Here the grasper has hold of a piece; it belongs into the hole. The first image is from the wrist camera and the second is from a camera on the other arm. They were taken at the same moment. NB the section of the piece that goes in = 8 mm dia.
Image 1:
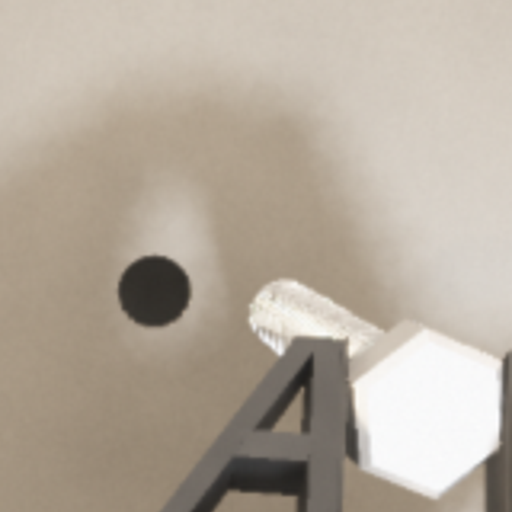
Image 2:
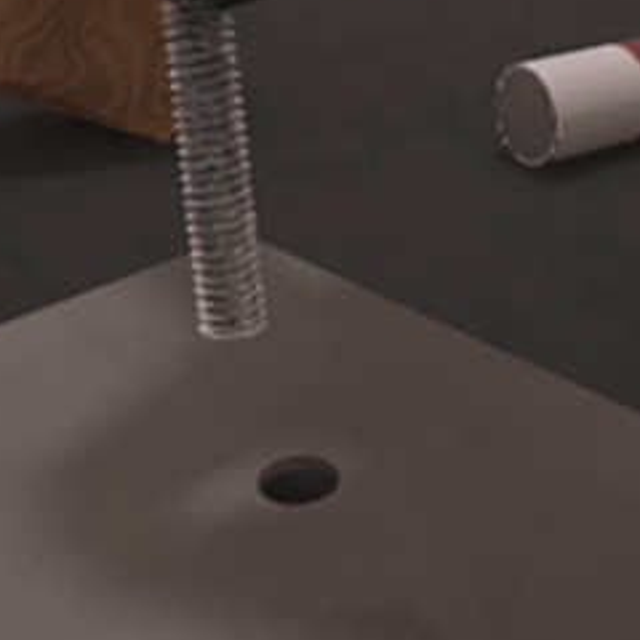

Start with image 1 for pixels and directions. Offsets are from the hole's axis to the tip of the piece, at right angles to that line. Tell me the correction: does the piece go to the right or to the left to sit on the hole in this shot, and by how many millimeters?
To the left, 15 millimeters

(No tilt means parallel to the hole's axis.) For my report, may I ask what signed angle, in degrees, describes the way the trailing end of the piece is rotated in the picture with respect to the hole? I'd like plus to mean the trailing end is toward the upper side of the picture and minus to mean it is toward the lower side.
-2°

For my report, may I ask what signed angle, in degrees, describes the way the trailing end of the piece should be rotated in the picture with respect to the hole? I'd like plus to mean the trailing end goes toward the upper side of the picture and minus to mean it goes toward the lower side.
+2°

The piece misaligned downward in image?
Yes

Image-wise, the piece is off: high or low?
Low

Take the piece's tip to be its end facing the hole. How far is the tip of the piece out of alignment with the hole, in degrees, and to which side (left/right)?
9 degrees, left
